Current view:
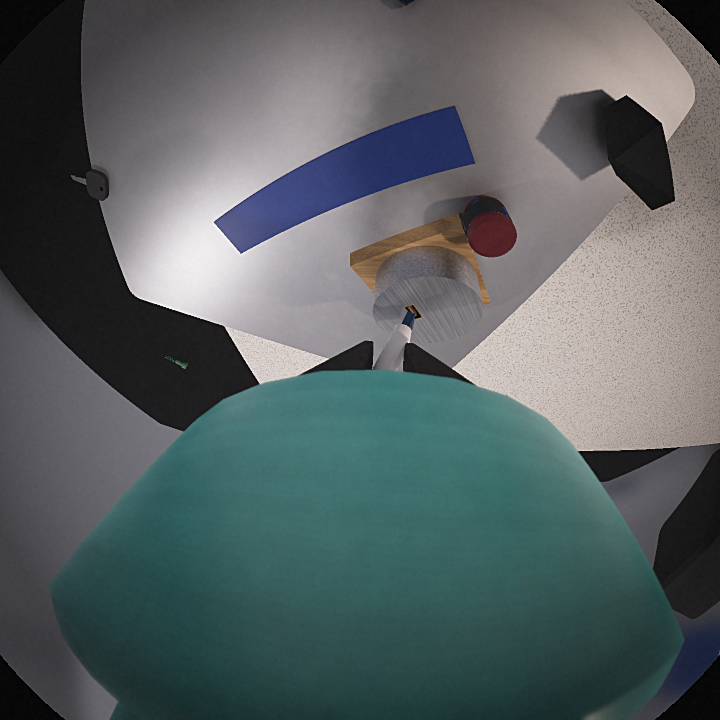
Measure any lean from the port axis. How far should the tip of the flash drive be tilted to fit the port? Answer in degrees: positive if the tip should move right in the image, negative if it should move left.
-20°

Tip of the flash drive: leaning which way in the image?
Right

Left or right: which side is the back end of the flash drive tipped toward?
Left

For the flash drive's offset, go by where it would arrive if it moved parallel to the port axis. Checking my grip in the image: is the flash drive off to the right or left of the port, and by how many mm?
Left, 1.7 mm

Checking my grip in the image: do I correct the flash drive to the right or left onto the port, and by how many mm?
Right, 1.7 mm

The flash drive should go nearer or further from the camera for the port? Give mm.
Further, 3.5 mm.

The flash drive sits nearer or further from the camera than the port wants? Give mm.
Nearer, 3.5 mm.

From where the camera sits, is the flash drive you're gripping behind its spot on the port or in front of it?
In front

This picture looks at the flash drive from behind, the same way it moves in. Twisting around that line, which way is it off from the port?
Clockwise.

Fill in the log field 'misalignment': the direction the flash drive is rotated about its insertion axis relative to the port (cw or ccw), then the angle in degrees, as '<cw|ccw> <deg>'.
cw 29

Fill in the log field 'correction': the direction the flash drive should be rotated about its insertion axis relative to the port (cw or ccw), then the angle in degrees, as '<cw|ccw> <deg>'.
ccw 29

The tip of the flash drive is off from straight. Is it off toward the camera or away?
away

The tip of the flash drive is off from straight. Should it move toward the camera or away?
toward

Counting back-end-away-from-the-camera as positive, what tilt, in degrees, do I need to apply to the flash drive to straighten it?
8 degrees
